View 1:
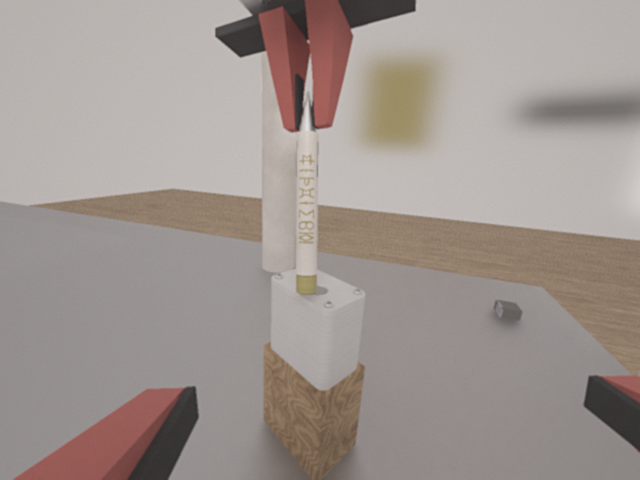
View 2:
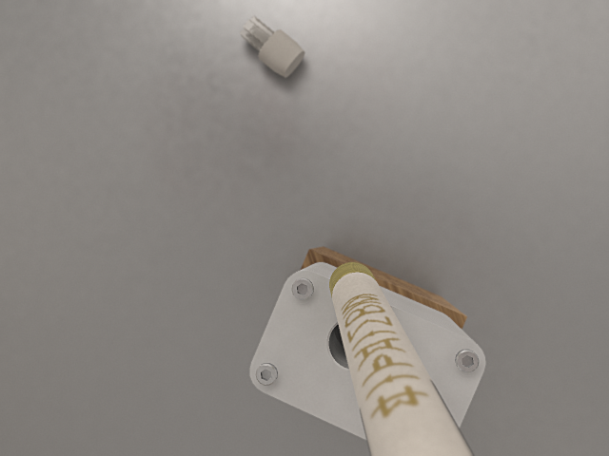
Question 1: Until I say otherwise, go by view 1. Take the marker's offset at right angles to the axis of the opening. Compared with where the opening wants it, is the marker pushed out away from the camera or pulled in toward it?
Pulled in
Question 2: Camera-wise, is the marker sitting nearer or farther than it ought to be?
nearer
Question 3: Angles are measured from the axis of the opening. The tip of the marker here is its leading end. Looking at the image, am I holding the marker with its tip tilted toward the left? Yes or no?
No
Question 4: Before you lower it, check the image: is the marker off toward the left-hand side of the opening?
Yes
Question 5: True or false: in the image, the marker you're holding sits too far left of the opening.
True
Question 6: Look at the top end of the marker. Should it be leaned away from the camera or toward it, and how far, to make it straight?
Toward the camera, 14 degrees
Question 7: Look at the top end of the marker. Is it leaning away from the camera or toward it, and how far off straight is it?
Away from the camera, 14 degrees
